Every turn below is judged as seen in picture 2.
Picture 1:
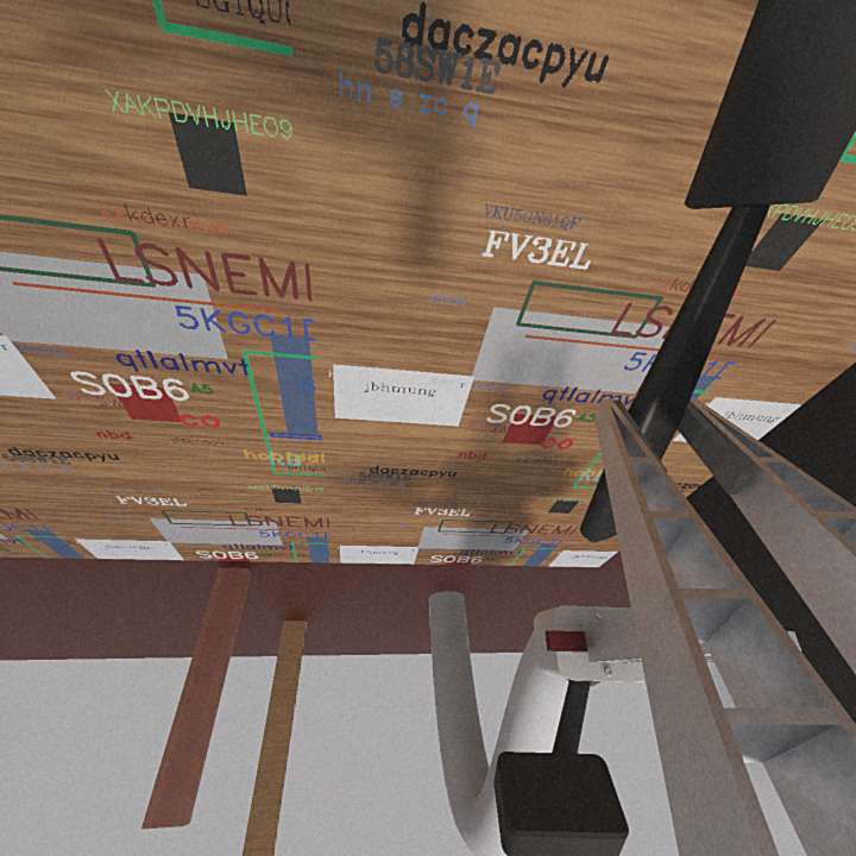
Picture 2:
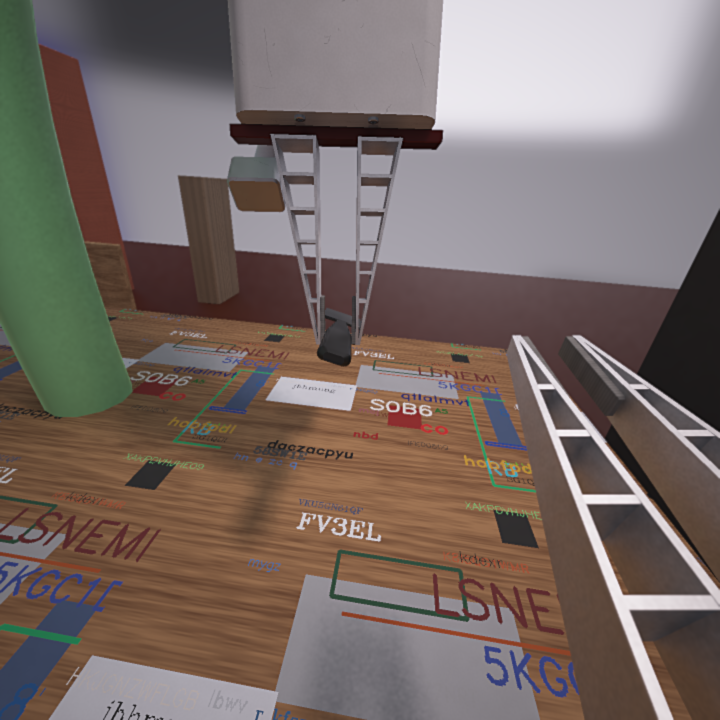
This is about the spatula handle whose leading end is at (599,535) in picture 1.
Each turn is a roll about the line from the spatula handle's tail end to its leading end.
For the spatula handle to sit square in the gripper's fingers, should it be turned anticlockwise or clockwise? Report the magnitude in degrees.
Anticlockwise, 18°
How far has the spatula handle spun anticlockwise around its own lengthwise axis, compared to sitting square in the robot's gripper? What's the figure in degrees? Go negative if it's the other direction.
-18
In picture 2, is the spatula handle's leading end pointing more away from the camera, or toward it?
Toward
